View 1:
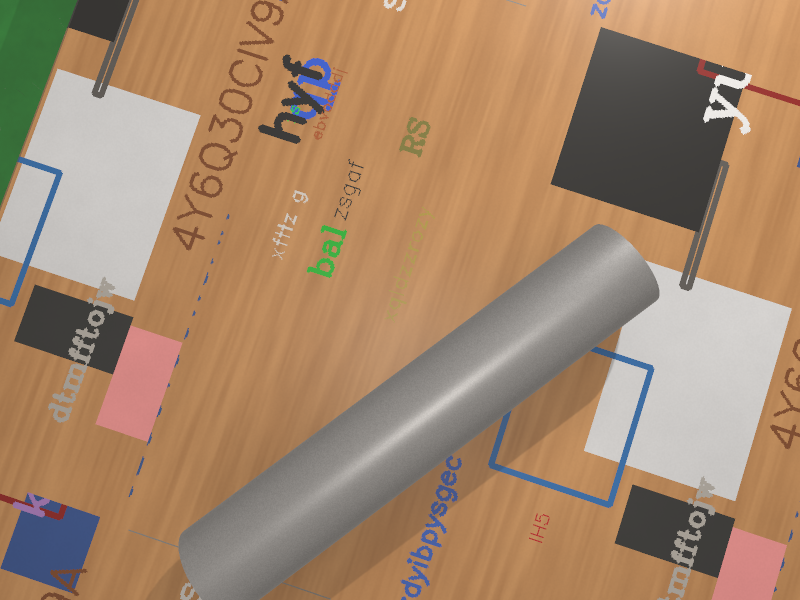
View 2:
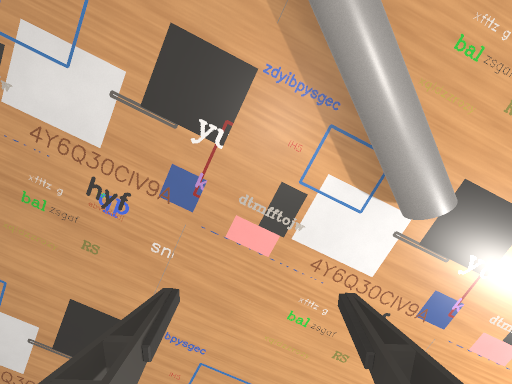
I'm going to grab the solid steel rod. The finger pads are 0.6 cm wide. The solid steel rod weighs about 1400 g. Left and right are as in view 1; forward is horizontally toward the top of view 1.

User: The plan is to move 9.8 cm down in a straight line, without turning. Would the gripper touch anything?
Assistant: No
